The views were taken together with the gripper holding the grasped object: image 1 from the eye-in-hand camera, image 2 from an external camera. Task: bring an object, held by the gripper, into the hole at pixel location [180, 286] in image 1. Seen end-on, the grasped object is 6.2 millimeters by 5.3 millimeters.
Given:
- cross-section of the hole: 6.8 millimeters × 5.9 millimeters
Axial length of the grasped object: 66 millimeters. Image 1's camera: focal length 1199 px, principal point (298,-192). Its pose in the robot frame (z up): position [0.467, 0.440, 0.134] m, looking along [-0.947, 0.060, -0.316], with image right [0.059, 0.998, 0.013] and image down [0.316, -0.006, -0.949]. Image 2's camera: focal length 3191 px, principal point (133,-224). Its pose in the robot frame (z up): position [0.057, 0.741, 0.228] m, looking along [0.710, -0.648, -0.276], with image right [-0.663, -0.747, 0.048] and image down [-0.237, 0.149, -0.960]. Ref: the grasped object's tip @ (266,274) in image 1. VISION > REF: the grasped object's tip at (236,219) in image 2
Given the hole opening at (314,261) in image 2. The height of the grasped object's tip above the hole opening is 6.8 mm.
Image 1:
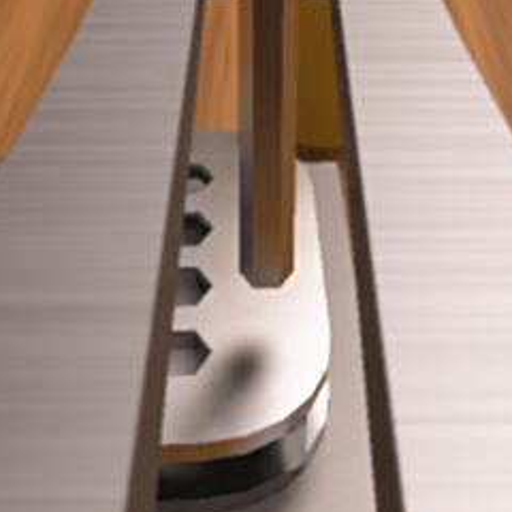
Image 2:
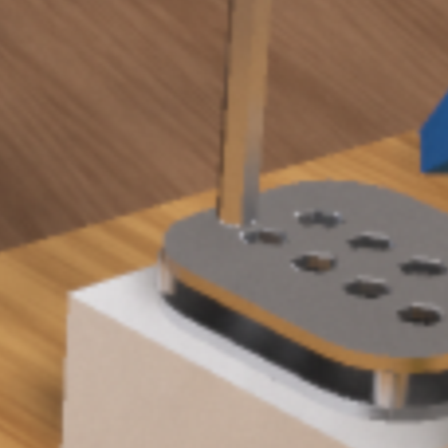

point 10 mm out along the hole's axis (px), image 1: (179,215)
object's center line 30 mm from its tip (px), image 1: (267,35)
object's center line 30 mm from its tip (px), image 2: (248,22)
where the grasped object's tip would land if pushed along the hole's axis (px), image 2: (233,263)
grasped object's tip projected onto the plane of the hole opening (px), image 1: (266,323)
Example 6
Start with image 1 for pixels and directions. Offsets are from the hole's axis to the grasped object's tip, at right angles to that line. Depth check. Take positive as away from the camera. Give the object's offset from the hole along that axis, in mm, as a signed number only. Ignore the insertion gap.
-6.6
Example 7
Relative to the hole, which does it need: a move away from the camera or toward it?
away
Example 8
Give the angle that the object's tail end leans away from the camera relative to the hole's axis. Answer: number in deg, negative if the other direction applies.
0.0
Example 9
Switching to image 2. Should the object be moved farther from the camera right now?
Yes
